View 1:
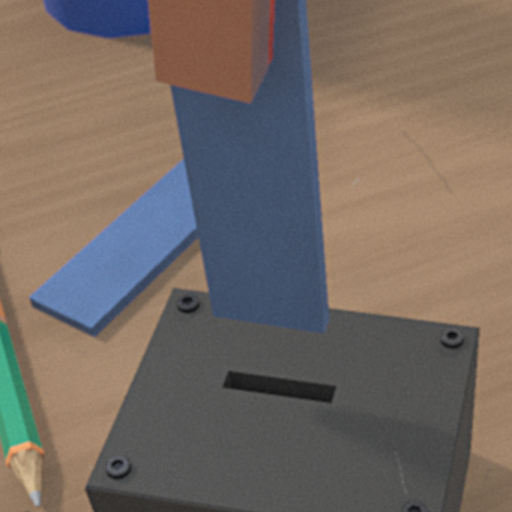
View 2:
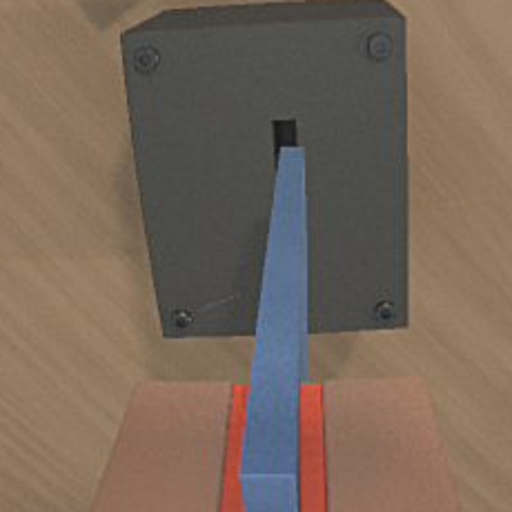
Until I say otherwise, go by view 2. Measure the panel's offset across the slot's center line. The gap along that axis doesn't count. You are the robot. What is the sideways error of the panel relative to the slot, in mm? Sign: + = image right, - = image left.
+2 mm
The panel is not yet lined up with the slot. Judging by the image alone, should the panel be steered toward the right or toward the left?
Toward the left
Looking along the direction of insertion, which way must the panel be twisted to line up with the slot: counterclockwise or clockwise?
counterclockwise
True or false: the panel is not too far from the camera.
True
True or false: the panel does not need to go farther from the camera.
False
